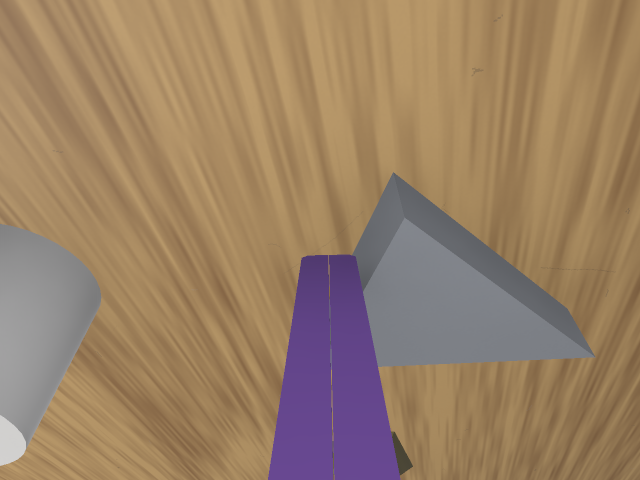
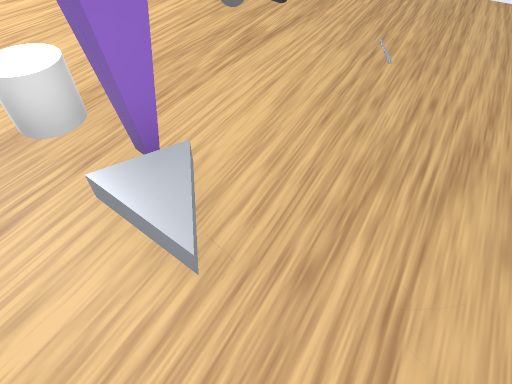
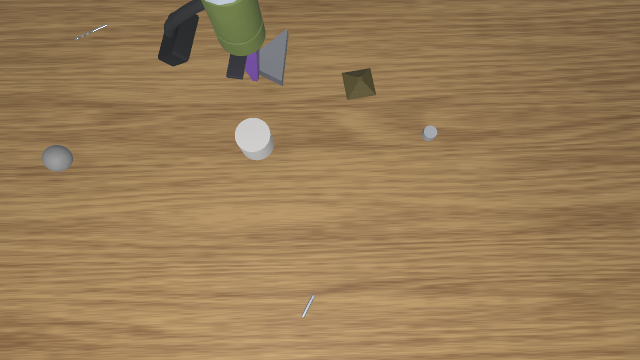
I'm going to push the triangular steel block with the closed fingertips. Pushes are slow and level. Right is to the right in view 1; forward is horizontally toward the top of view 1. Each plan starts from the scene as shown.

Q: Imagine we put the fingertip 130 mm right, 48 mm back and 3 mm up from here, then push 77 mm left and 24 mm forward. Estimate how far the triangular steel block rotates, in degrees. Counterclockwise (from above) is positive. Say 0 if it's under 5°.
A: 0

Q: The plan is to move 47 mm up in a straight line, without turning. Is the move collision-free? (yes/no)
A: yes

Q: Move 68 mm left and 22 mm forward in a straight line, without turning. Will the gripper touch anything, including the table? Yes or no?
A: No

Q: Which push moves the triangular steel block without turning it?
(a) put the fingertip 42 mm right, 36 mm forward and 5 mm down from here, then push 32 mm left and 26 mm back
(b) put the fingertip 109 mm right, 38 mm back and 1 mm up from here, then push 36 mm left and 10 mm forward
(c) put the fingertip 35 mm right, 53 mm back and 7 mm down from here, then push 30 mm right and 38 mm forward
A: (b)

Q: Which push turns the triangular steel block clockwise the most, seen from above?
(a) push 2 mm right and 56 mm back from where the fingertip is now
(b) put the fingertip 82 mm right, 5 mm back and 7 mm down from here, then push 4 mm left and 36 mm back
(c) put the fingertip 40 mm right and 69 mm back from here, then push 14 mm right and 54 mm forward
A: (b)

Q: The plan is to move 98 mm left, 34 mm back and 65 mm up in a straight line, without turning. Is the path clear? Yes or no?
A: Yes
